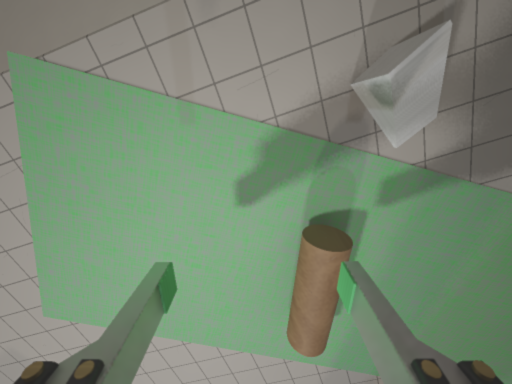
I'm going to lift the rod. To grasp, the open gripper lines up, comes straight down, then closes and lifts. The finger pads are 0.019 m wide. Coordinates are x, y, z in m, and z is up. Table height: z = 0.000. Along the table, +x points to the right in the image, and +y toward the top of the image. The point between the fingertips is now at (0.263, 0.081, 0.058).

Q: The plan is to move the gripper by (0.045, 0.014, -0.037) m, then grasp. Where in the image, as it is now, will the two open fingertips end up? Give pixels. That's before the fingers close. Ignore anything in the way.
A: (259, 219) and (388, 218)

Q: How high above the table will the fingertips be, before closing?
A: 0.021 m

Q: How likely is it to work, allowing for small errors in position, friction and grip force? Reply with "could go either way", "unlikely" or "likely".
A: unlikely
